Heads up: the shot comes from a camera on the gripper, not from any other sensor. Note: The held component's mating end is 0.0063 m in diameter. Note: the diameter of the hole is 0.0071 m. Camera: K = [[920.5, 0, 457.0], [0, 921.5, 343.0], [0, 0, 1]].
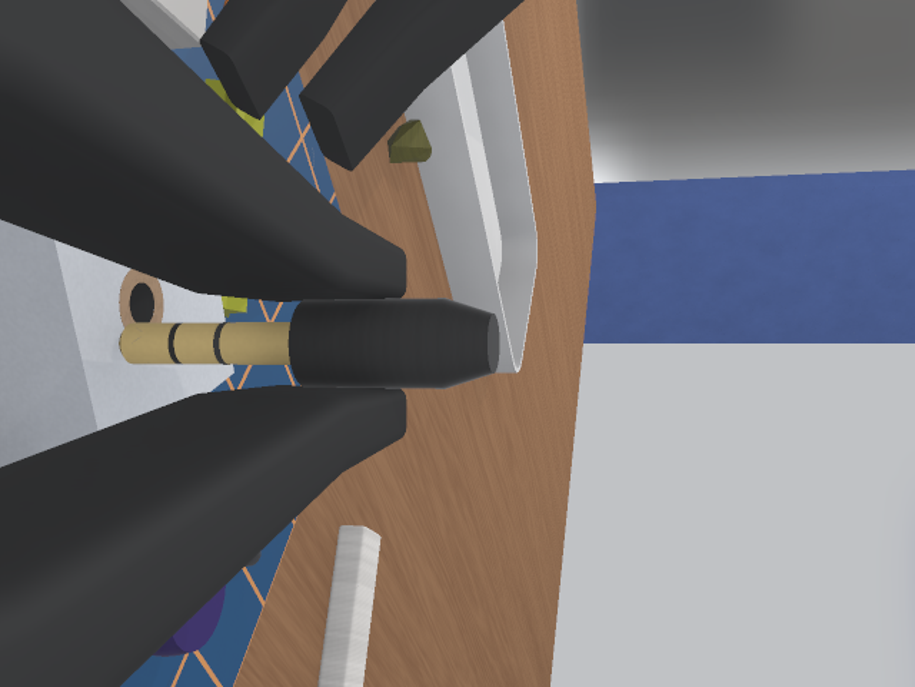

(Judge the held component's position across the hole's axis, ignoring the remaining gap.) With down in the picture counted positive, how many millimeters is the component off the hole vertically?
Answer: 6 mm

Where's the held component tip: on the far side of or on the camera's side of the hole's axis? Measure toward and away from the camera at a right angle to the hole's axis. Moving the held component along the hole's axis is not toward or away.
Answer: camera's side
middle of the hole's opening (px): (142, 304)
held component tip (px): (127, 343)
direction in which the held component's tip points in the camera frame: [-0.97, 0.00, 0.25]
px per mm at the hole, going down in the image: 6.2
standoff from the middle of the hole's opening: 1 mm
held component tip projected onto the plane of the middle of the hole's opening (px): (119, 343)
